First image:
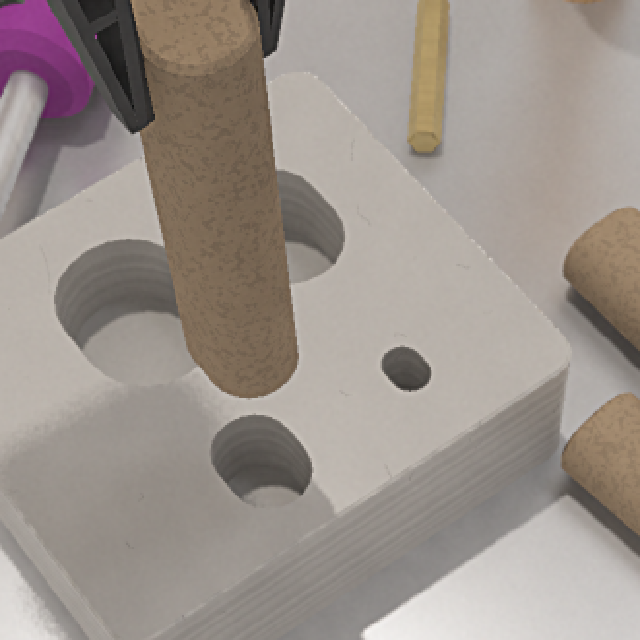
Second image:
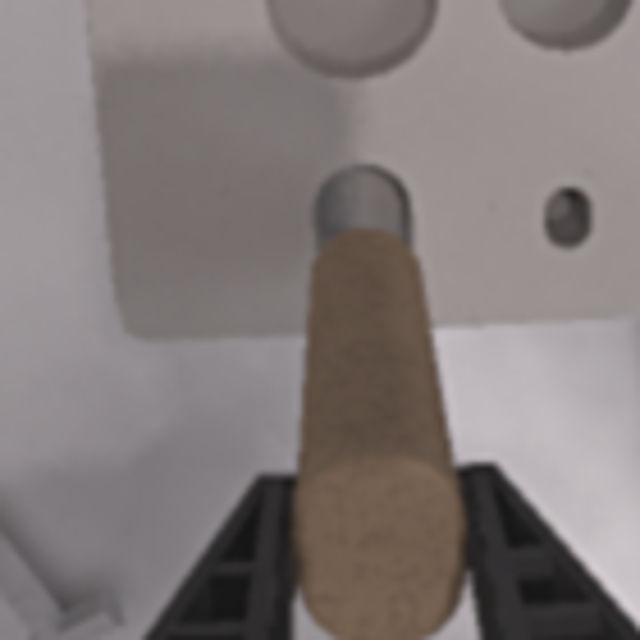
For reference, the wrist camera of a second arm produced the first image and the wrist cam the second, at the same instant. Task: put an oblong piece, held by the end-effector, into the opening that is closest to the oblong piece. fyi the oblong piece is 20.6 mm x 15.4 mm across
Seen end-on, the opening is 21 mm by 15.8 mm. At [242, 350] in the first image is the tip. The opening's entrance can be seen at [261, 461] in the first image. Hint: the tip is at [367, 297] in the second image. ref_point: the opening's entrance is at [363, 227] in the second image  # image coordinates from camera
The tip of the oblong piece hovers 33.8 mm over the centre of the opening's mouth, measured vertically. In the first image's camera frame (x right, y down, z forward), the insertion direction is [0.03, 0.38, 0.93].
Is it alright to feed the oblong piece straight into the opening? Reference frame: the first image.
Yes. It's lined up and straight, so push it straight in.
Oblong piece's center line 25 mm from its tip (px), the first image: [225, 250]
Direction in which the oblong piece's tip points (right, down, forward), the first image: [0.03, 0.38, 0.93]
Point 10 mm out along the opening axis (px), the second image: [364, 246]
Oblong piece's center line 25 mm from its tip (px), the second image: [370, 367]
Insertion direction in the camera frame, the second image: [-0.05, -0.35, 0.94]
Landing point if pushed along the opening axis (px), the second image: [363, 227]
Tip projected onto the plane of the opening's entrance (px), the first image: [261, 460]
